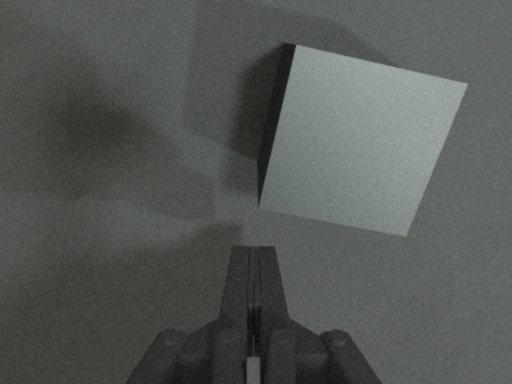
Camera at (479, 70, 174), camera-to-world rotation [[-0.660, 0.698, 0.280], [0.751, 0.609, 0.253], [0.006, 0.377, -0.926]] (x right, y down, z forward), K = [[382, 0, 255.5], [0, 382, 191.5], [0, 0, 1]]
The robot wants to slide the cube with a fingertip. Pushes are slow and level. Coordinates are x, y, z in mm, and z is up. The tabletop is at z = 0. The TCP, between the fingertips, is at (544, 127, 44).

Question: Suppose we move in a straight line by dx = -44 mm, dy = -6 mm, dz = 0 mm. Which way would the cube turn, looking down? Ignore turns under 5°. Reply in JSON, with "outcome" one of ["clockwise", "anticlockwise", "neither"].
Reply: {"outcome": "neither"}
